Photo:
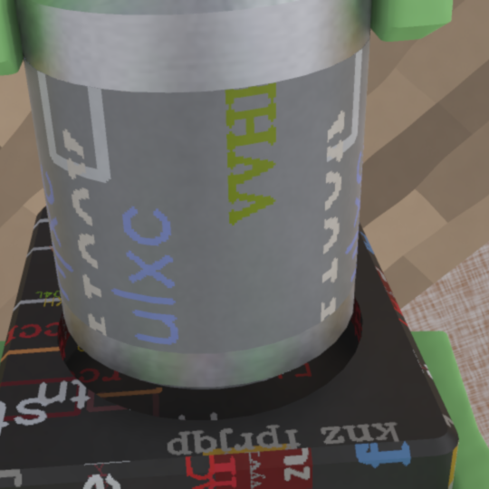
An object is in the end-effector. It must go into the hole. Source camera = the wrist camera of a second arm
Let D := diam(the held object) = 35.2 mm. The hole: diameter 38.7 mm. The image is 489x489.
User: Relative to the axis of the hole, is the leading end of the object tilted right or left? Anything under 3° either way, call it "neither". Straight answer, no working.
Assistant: neither
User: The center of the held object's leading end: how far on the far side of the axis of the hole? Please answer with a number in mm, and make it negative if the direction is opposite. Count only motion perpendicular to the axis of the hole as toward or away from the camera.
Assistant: -2
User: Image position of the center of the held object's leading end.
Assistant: (207, 306)
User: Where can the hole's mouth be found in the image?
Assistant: (208, 316)
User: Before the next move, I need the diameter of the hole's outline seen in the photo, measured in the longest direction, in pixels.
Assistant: 305 px
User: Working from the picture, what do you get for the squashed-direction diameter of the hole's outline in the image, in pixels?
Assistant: 179 px
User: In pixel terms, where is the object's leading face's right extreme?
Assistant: (333, 300)
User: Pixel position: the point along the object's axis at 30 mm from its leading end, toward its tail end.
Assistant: (196, 72)
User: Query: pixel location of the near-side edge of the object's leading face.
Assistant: (213, 389)
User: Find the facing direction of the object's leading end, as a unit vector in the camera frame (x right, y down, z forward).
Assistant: [0.06, 0.86, 0.50]
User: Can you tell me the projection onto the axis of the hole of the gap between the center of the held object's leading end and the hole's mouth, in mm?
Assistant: 3 mm
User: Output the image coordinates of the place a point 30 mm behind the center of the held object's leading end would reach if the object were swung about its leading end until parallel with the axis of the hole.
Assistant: (193, 72)
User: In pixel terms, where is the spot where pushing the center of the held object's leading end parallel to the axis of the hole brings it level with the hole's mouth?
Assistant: (209, 326)
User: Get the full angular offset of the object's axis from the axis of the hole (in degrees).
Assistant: 1°
